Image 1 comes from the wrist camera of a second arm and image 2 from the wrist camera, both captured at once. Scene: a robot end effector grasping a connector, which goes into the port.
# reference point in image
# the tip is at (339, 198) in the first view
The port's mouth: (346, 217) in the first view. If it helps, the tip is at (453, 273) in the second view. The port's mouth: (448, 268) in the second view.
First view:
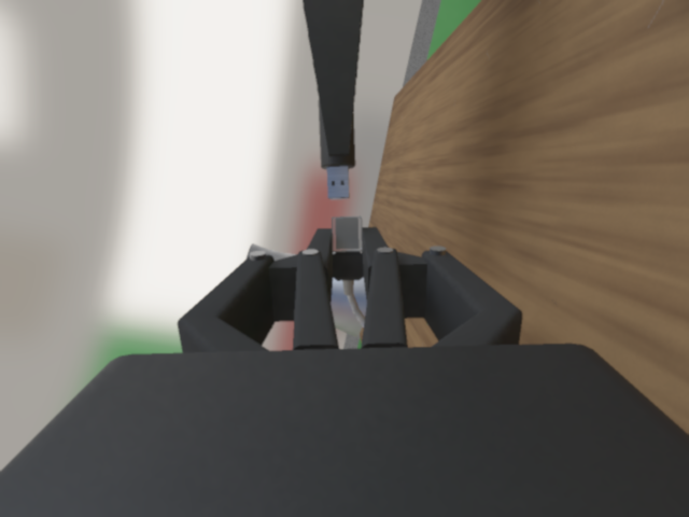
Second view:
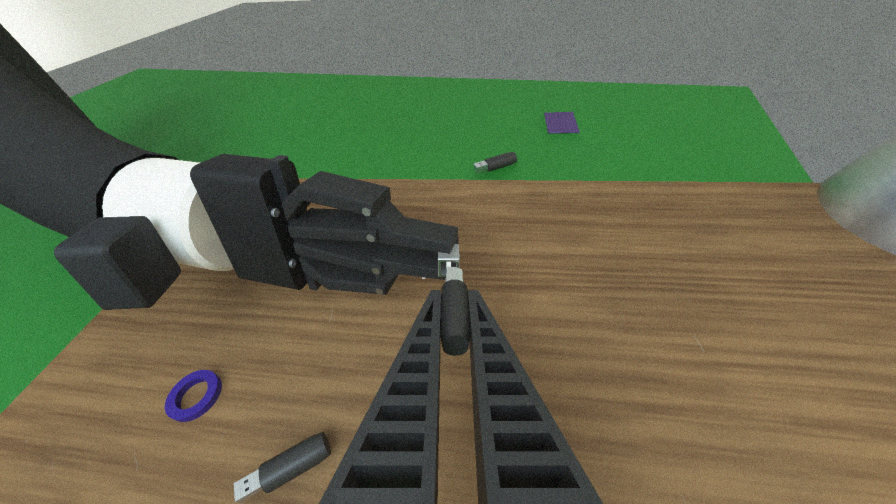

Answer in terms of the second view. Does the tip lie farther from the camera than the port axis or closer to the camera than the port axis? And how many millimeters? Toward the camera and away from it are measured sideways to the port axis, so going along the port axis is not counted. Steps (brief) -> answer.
The second view: tip at (453, 273), port at (448, 268)
The first view: tip at (339, 198), port at (346, 217)
Let g be the gap along the axis, d the offset away from the second view's camera, and s the offset to the right in the second view
s ≈ 2.5 mm
In the second view it looks 2.5 mm out along the axis: 0.62 g + 0.78 d - 0.01 s = 2.5
In the first view it looks 7.2 mm out along the axis: 1.0 g - 0.04 s = 7.2
Solving: g = 7.3 mm, d = -2.6 mm
=> 2.6 mm closer

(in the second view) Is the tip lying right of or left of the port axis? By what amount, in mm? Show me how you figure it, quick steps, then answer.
Tip at (453, 273), port at (448, 268)
Gap along the axis ≈ 7.3 mm
Pushed straight in, it lands at (453, 264)
Its miss has a component of 5.1 px right
Scale that way ≈ 2.02 px/mm
Offset = 5.1 / 2.02 = 2.5 mm
=> 2.5 mm right

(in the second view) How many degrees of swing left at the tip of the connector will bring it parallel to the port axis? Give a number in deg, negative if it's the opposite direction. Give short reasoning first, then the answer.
Tip at (453, 273)
30 mm back along its center line: (454, 320)
If it were straight, that would be at (455, 320)
The difference has a component of 0.4 px left
At about 2.49 px/mm, that's 0.4 / 2.49 = 0.2 mm
Its tail end leans asin(0.2 / 30) = 0° that way
=> 0

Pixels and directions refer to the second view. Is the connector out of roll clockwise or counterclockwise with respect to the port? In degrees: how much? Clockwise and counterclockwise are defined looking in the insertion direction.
5° clockwise

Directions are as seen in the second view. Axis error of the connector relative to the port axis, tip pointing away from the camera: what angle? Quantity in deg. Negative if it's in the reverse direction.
1

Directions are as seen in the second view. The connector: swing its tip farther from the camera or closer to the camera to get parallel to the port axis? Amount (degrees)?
1° closer
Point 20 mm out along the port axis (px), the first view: (345, 164)
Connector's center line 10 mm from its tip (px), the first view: (338, 172)
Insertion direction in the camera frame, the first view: [0.03, 1.00, 0.06]
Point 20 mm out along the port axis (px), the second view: (448, 295)
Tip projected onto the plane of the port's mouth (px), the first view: (339, 217)
